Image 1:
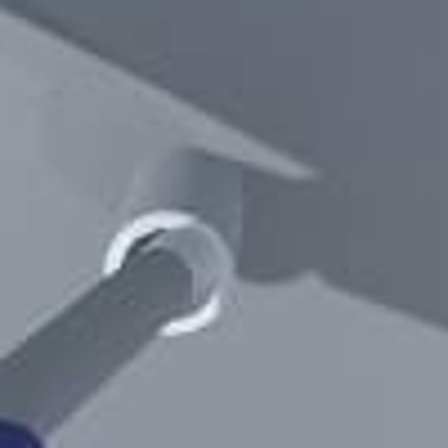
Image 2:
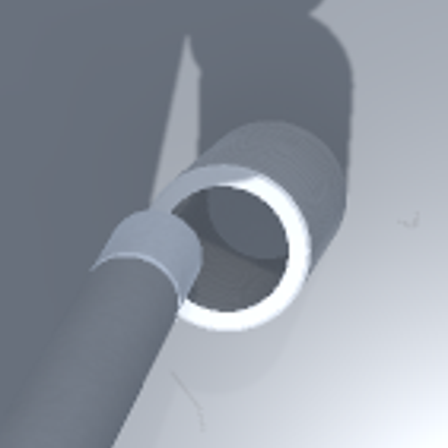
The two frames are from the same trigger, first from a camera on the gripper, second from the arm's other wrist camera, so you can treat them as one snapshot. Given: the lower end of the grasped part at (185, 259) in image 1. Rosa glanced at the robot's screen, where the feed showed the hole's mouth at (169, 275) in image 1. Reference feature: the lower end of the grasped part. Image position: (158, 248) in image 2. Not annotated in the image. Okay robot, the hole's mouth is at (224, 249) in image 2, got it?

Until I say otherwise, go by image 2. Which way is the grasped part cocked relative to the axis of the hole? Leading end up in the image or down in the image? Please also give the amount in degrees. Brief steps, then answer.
Leading end at (158, 248)
30 mm back along its center line: (82, 388)
If it were straight, that would be at (89, 316)
The difference has a component of 73.6 px down in the image
At about 11.33 px/mm, that's 73.6 / 11.33 = 6.5 mm
Its back end leans asin(6.5 / 30) = 13° that way, so its leading end points up in the image
So: 13° up
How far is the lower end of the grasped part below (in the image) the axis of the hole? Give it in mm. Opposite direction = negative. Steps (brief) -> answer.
Leading end at (158, 248), hole at (224, 249)
Gap along the axis ≈ 7.2 mm
Pushed straight in, it lands at (172, 234)
Its miss has a component of 14.2 px up in the image
Scale that way ≈ 9.66 px/mm
Offset = 14.2 / 9.66 = 1.5 mm
So: -1.5
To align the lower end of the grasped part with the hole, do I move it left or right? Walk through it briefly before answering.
Leading end at (158, 248), hole at (224, 249)
Gap along the axis ≈ 7.2 mm
Pushed straight in, it lands at (172, 234)
Its miss has a component of 51.6 px left
Scale that way ≈ 9.86 px/mm
Offset = 51.6 / 9.86 = 5.2 mm
So: right
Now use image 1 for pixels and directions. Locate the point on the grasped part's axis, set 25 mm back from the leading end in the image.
(128, 309)
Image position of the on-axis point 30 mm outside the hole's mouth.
(149, 359)
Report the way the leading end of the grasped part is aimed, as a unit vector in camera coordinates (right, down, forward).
[0.38, -0.28, 0.88]
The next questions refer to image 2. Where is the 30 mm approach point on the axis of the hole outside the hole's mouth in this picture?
(167, 315)
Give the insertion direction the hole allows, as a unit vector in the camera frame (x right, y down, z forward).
[0.03, -0.19, 0.98]
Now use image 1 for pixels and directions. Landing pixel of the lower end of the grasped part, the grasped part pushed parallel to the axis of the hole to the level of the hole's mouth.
(189, 242)
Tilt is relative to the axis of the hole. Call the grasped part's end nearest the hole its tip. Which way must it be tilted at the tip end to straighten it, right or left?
left
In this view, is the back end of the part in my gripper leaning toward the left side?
Yes
